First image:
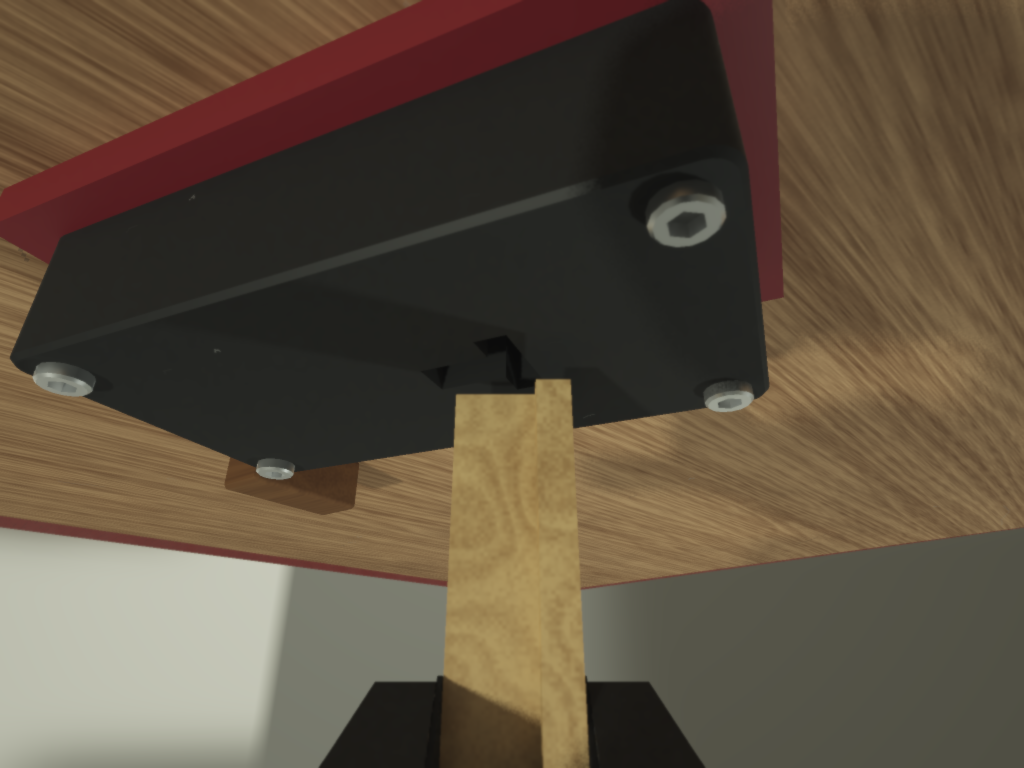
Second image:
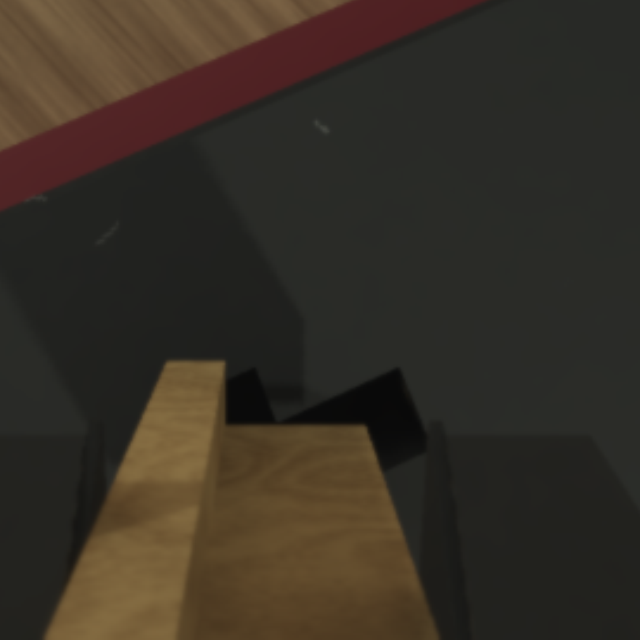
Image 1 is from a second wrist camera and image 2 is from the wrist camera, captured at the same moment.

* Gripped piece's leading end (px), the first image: x=511, y=404
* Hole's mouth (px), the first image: x=478, y=371
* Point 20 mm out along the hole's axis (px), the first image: x=474, y=524
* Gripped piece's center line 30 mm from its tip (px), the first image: x=511, y=666
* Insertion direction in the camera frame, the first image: [0.00, -0.89, 0.45]
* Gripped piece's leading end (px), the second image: x=265, y=470
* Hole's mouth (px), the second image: x=327, y=448
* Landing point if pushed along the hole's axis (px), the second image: x=265, y=455
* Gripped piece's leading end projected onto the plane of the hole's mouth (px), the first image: x=511, y=369
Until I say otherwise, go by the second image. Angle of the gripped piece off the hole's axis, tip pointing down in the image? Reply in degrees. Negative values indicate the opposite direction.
0
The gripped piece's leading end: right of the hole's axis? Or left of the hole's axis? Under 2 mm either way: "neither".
Left
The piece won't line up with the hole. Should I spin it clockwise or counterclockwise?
Spin it 23° counterclockwise.
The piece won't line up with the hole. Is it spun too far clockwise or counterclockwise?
It's spun 23° too far clockwise.
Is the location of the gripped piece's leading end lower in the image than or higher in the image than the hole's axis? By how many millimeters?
Lower, 0.4 mm
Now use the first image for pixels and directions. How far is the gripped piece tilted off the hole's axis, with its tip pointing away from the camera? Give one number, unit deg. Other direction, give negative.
0
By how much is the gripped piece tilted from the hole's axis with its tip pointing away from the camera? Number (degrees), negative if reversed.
0
